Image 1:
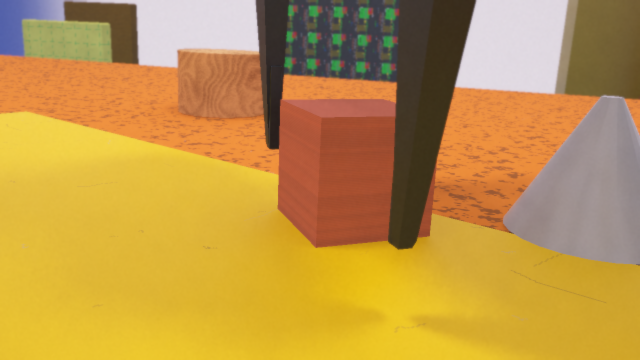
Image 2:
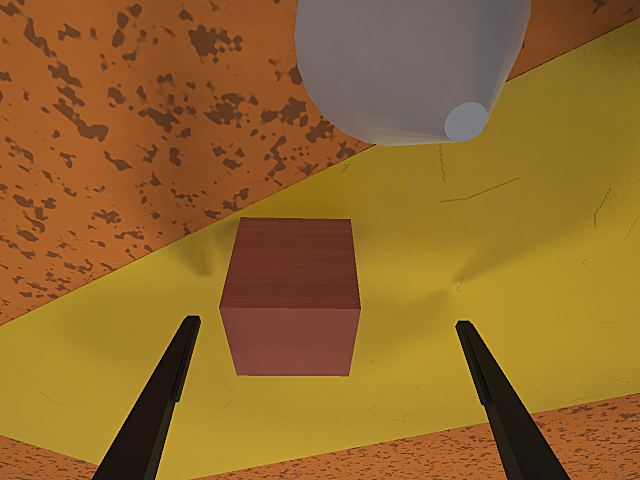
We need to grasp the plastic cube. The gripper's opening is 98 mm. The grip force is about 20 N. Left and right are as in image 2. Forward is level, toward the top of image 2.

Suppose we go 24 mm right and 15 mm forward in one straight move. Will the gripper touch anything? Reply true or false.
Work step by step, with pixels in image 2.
Path of the gripper's tip: (330, 320) to (399, 295)
Height above the table: 18 mm to 18 mm
After 20 mm, a finger hits the plastic cube at (230, 350).
Answer: true
